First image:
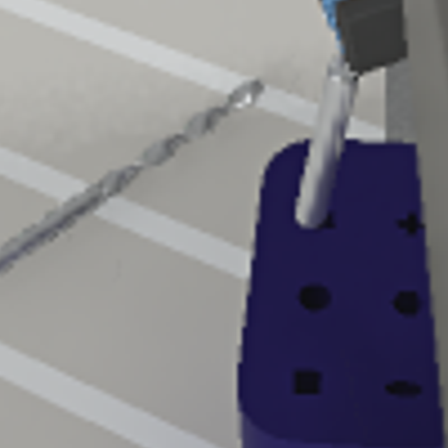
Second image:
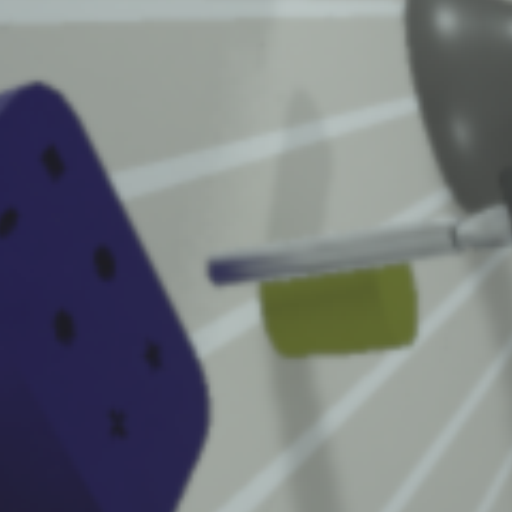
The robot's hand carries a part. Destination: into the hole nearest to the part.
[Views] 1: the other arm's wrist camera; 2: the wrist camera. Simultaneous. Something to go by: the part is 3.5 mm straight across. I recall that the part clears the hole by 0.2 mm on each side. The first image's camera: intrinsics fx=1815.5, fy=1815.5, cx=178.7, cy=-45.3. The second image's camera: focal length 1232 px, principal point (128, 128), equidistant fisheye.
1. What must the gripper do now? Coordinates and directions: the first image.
Swing the part's tail end 9° left and 2° to the far side, pivoting on its leading end. Shift the part 0.0035 m to the near side. Then push it straight in.
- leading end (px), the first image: (310, 217)
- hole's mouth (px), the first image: (315, 297)
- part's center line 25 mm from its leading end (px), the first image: (343, 73)
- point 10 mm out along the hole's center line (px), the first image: (313, 243)
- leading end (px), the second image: (214, 269)
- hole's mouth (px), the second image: (105, 263)
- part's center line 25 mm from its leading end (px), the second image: (455, 234)
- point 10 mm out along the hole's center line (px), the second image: (194, 243)
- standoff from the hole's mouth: 0.0103 m
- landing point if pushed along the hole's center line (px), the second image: (122, 289)
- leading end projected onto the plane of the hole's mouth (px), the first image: (311, 272)
